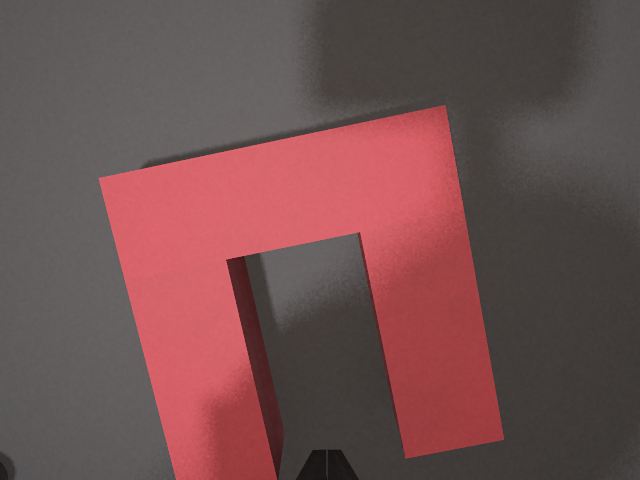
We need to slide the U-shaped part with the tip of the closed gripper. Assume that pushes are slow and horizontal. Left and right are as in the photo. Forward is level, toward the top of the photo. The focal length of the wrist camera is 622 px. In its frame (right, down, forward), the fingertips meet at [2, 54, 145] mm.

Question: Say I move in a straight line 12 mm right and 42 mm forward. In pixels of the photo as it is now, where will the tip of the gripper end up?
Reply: [380, 293]

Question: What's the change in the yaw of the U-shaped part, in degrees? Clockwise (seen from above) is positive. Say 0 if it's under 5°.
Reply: -14

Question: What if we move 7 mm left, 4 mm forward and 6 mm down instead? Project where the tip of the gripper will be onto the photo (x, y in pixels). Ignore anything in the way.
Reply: [298, 441]
